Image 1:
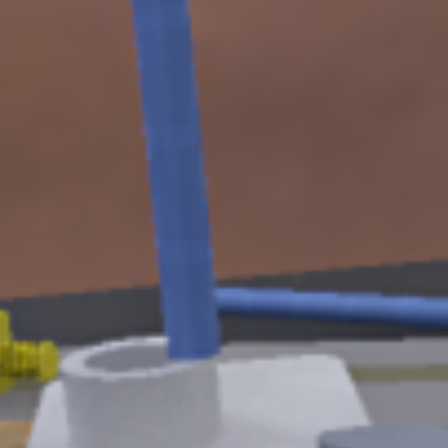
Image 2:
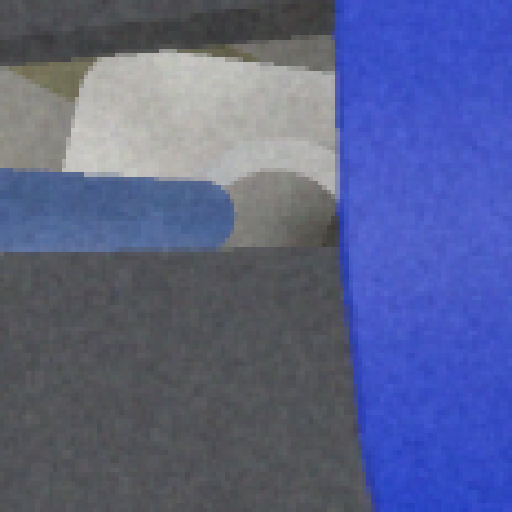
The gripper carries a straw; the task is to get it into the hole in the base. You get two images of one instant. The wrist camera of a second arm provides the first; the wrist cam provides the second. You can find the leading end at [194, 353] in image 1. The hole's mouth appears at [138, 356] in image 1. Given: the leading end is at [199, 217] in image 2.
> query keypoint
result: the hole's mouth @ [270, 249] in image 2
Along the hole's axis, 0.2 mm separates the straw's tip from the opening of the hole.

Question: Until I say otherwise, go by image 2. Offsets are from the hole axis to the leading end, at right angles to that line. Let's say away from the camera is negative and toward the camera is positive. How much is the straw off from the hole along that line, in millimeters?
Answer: -8.4 mm
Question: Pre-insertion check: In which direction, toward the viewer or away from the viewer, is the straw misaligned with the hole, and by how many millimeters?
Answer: Away from the viewer, 8.4 mm
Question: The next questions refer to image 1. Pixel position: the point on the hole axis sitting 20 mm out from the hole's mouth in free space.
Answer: [125, 232]
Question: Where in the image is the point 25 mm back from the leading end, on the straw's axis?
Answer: [179, 195]
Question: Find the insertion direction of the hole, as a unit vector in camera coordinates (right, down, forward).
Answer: [0.10, 0.97, 0.24]
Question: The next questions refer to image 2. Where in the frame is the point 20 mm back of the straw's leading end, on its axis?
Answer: [101, 213]
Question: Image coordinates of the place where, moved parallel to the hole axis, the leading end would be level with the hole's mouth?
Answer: [199, 217]
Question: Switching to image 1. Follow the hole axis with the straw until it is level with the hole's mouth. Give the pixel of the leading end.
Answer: [194, 354]
